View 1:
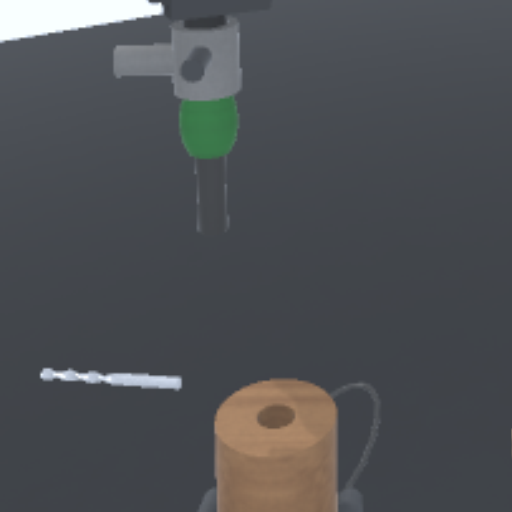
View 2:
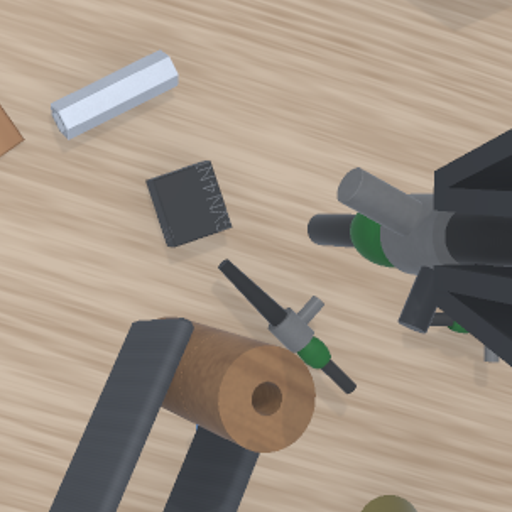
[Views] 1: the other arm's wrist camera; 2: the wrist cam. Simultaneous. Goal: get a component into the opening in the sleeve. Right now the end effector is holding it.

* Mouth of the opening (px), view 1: [276, 415]
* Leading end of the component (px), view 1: [213, 229]
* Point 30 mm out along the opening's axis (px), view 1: [272, 201]
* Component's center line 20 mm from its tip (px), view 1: [208, 101]
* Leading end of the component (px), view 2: [320, 229]
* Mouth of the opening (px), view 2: [267, 399]
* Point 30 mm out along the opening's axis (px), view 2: [384, 444]
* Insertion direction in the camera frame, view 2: [-0.24, 0.02, 0.97]
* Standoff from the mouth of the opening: 0.0148 m
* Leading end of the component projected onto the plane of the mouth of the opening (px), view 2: [268, 224]
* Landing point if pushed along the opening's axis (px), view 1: [215, 320]

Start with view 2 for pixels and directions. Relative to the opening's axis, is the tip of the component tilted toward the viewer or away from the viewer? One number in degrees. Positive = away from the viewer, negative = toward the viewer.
1

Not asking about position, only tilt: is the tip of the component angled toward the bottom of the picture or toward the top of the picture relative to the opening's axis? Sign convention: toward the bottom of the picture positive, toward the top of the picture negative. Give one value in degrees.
1
